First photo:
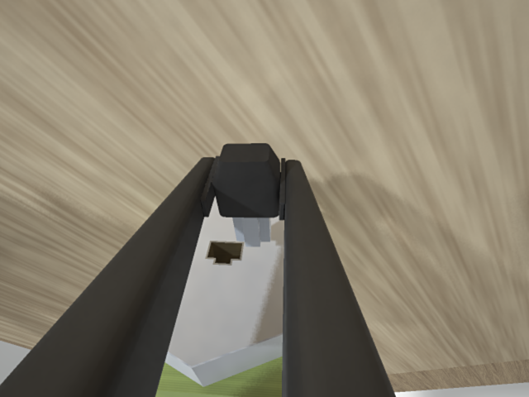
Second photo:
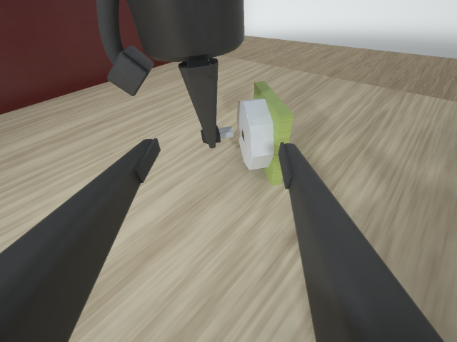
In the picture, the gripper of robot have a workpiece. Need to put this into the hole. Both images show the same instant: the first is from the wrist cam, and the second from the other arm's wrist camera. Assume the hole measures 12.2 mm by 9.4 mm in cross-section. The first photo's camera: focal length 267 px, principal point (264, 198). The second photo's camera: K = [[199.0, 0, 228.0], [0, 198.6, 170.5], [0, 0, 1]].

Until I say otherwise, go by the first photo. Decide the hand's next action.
Swing the workpiece's rear end 2 degrees to the right, pivoting on its tip. Shift the workpiece 11.2 mm to the left and 2.2 mm away from the viewer. Then guide it straight in.
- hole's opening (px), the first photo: (225, 250)
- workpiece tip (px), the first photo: (254, 234)
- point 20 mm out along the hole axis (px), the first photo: (218, 213)
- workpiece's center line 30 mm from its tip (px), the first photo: (246, 165)
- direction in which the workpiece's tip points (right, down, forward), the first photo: [0.05, 0.73, 0.68]
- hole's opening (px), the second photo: (242, 135)
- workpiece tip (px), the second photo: (232, 131)
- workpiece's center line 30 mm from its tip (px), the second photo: (205, 135)
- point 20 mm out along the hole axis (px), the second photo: (224, 138)
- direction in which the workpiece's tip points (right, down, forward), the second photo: [0.98, -0.18, 0.11]
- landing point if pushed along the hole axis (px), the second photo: (240, 130)
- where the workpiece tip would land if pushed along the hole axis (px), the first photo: (255, 251)
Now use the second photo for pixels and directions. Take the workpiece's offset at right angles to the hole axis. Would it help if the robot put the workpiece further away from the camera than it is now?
No
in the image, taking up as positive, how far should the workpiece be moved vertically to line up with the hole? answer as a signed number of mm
-6.0 mm
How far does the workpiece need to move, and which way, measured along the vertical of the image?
6.0 mm toward the bottom
